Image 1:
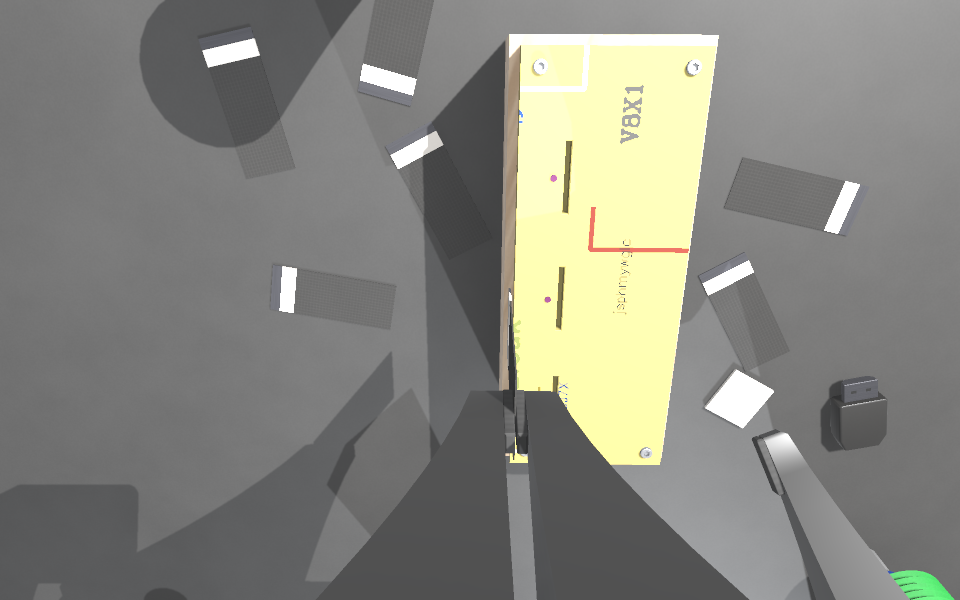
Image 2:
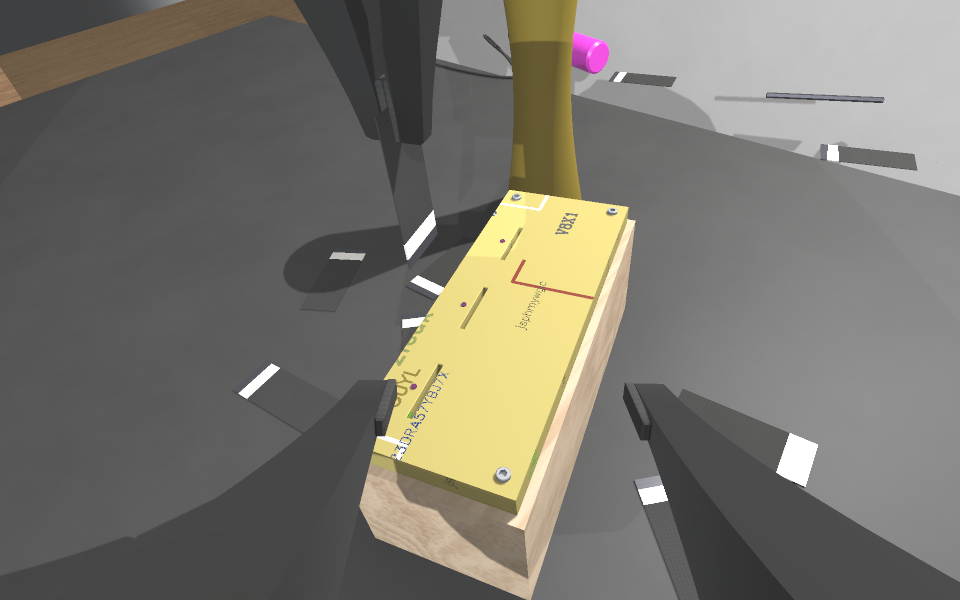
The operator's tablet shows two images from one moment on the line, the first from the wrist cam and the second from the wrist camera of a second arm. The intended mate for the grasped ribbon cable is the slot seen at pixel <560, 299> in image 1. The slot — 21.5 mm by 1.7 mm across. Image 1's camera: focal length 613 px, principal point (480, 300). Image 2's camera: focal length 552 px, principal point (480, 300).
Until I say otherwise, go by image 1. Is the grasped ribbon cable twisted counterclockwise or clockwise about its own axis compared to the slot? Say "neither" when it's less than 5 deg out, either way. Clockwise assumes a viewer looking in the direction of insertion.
neither

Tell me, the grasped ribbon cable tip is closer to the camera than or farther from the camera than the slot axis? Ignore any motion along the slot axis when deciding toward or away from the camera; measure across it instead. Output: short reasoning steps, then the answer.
Image 1: tip at (508, 321), slot at (560, 299)
Image 2: tip at (423, 251), slot at (473, 307)
Let g be the gap along the axis, d the offset away from image 1's camera, and s the offset to the right in image 1
s ≈ -16.4 mm
In image 1 it looks 2.0 mm out along the axis: 0.38 g + 0.92 d + 0.1 s = 2.0
In image 2 it looks 21.3 mm out along the axis: 0.72 g - 0.66 d - 0.21 s = 21.3
Solving: g = 20.6 mm, d = -4.6 mm
Answer: closer

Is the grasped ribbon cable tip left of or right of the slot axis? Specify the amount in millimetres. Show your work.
Tip at (508, 321), slot at (560, 299)
Gap along the axis ≈ 20.7 mm
Pushed straight in, it lands at (507, 295)
Its miss has a component of 51.6 px left
Scale that way ≈ 3.15 px/mm
Offset = 51.6 / 3.15 = 16.4 mm
Answer: 16.4 mm left
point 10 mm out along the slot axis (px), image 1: (563, 311)
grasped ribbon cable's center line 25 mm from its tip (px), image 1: (511, 360)
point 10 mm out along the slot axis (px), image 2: (471, 286)
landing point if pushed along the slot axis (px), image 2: (432, 295)

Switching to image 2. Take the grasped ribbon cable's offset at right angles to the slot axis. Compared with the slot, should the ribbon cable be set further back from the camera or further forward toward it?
Further forward

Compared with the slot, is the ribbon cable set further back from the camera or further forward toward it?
Further back
